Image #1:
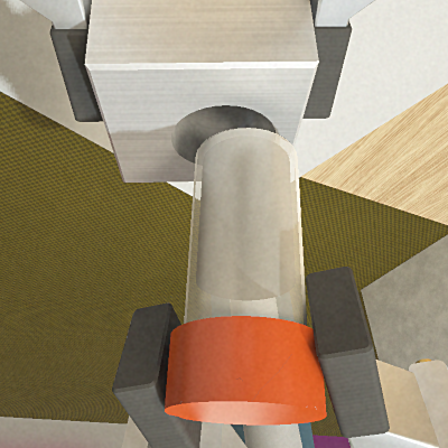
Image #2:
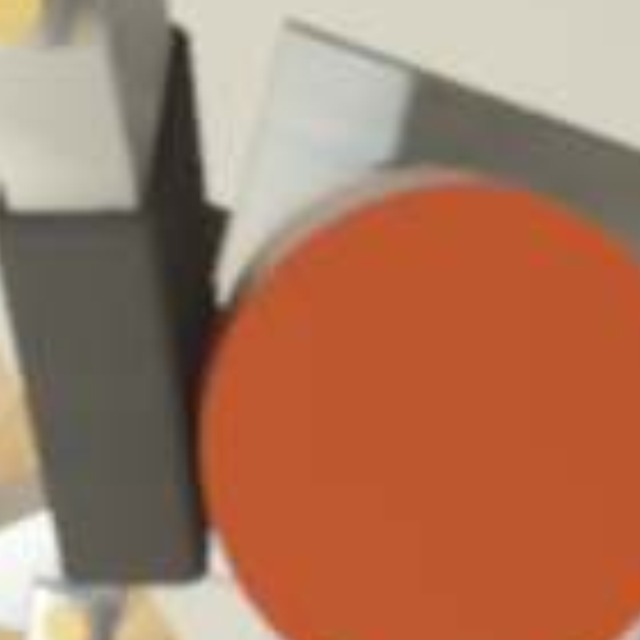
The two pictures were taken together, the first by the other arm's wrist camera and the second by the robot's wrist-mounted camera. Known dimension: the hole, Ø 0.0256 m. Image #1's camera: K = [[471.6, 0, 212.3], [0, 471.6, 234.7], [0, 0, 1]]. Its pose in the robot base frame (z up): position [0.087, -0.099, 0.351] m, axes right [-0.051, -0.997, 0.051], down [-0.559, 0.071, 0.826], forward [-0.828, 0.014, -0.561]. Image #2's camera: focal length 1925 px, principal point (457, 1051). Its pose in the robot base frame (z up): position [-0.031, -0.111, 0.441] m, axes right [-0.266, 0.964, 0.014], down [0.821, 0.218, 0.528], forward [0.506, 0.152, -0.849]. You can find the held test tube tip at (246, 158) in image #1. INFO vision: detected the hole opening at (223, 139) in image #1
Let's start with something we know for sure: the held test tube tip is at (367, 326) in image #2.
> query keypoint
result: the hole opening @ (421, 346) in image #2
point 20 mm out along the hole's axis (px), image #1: (226, 212)
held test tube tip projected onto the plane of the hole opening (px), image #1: (244, 139)
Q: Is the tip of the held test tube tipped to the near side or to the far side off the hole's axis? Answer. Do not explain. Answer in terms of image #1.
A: far side
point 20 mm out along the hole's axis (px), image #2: (441, 358)
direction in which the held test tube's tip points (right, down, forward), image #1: [0.04, -0.88, 0.47]
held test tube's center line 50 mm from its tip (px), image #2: (441, 436)
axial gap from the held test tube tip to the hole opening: 5.4 mm
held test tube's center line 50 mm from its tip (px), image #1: (244, 369)
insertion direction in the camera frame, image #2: [-0.10, -0.38, 0.92]
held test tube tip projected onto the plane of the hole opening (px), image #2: (363, 323)
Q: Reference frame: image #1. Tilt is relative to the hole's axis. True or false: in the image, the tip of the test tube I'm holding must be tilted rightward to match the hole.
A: False
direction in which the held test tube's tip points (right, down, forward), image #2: [-0.13, -0.46, 0.88]
